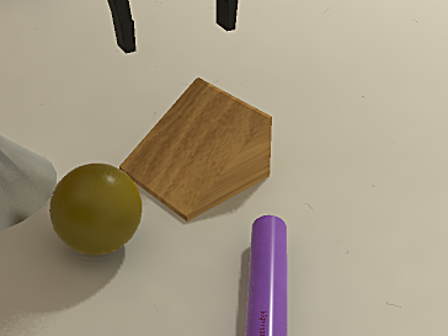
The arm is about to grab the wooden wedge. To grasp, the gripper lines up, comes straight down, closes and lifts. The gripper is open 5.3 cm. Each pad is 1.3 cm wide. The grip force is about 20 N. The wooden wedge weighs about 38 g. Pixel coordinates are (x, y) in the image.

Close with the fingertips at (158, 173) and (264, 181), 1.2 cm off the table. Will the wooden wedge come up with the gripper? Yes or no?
No
